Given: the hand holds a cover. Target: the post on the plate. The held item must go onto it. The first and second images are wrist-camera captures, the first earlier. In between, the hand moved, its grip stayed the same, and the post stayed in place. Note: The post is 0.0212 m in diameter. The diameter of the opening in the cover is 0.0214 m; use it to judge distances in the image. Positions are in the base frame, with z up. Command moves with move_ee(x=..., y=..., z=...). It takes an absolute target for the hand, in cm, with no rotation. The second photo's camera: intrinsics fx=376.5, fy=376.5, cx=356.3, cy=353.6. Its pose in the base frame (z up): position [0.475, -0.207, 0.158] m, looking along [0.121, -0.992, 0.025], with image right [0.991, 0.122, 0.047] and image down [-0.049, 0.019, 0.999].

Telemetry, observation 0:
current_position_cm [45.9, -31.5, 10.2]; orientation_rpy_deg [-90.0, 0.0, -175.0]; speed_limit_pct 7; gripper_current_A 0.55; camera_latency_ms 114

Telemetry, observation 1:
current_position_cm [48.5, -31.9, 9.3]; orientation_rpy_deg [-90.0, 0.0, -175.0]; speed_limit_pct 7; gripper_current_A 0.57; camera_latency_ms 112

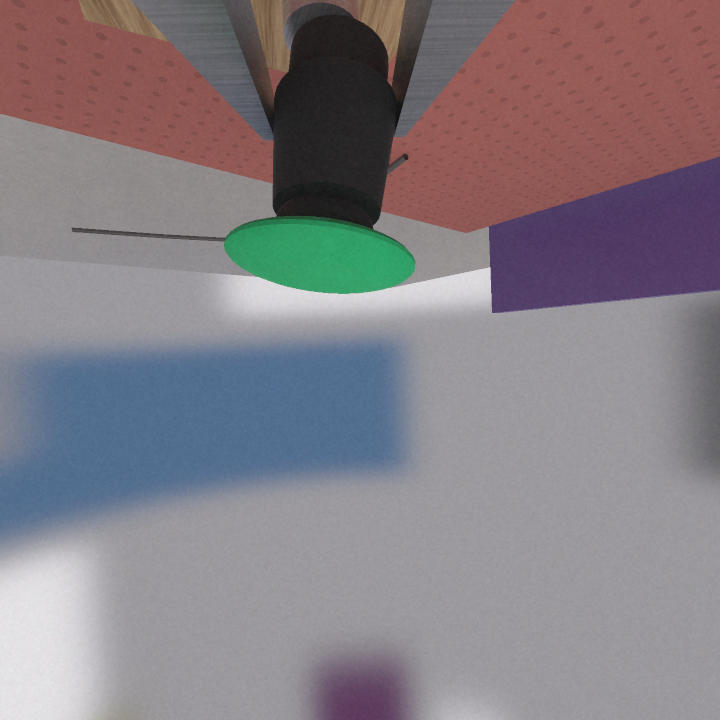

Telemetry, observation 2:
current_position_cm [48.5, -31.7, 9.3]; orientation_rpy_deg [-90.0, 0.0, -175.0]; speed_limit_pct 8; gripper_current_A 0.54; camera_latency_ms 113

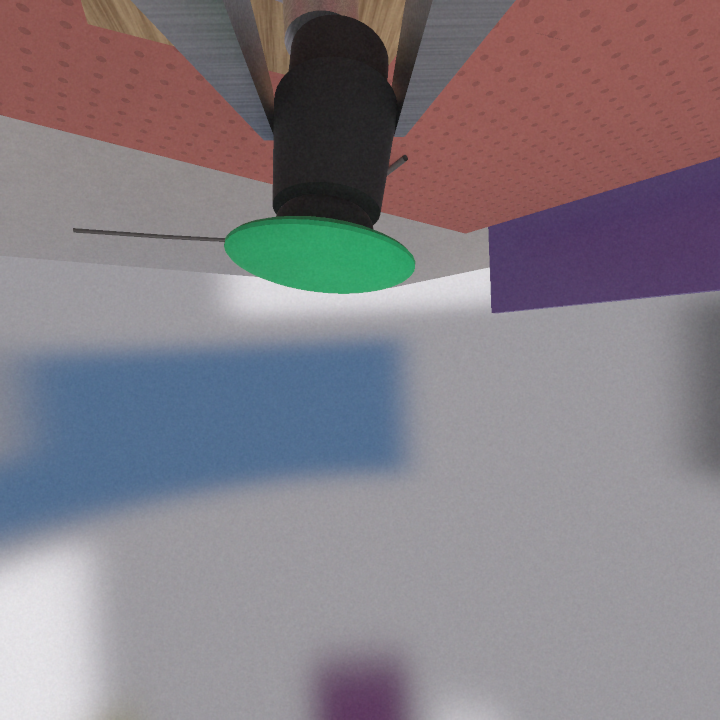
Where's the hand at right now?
[48.5, -31.7, 9.3]
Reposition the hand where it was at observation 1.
move_ee(x=48.5, y=-31.9, z=9.3)
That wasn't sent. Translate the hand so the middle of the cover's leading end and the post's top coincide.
move_ee(x=48.0, y=-31.7, z=8.8)
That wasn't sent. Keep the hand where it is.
move_ee(x=48.5, y=-31.7, z=9.3)
